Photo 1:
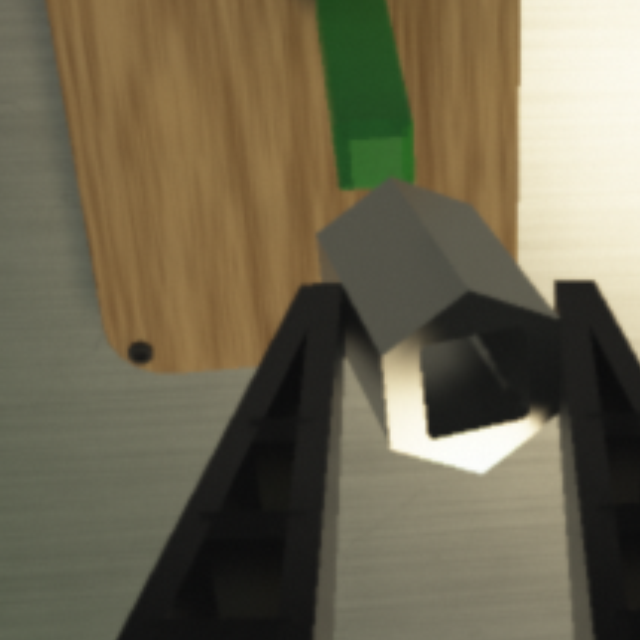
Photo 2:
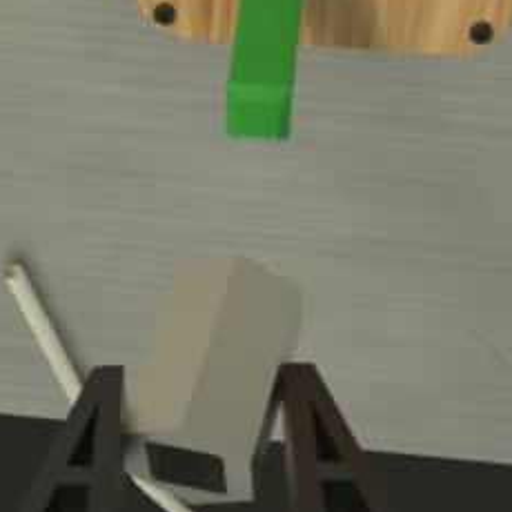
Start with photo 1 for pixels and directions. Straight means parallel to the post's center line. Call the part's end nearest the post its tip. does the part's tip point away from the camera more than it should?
yes
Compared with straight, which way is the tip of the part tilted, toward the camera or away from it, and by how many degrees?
Away from the camera, 6°
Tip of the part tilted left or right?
Left
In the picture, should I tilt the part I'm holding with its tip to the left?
No
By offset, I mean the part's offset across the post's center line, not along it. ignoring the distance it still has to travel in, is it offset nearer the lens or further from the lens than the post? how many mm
nearer the lens, 6 mm
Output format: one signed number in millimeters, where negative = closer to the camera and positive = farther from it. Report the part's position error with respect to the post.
-6
